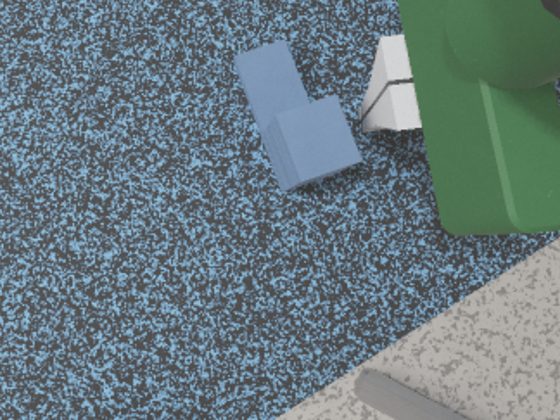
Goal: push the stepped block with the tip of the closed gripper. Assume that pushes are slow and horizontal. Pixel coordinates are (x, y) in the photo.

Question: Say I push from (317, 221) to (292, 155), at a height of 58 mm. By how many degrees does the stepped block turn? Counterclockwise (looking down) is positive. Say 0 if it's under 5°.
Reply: -17
